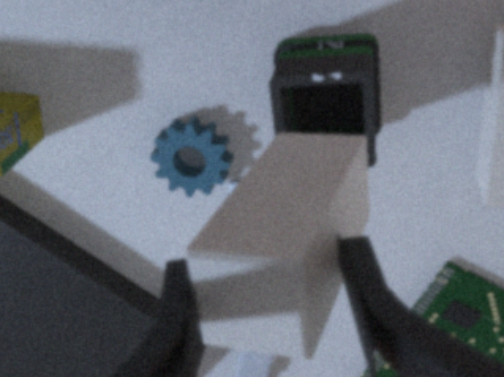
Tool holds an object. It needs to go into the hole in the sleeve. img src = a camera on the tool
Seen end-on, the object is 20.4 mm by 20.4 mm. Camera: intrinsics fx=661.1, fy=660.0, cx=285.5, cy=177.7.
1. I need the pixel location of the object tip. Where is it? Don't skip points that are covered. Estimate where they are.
[325, 173]
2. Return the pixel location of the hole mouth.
[323, 123]
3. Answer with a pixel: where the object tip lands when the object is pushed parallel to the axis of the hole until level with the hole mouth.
[331, 127]
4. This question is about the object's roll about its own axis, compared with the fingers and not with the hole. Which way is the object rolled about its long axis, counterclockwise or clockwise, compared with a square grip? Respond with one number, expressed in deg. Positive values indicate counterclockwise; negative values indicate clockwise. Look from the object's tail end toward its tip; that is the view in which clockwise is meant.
0
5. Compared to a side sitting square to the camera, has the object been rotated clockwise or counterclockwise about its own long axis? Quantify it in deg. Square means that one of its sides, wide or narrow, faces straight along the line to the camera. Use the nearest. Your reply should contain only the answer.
counterclockwise, 30°
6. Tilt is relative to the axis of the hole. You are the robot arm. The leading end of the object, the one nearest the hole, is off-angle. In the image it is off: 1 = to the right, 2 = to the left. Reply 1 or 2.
1
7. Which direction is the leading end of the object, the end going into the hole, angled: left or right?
right
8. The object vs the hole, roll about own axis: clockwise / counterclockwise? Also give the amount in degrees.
0°
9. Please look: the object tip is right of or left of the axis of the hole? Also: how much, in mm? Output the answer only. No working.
right, 2.1 mm
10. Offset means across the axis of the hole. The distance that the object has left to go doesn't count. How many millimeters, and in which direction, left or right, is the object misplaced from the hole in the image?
2.1 mm, right
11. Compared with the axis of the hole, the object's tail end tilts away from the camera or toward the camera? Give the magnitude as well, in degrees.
away, 3°
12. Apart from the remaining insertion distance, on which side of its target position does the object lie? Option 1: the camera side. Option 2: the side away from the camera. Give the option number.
2
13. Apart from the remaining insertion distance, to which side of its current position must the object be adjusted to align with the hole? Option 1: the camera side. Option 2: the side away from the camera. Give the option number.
1
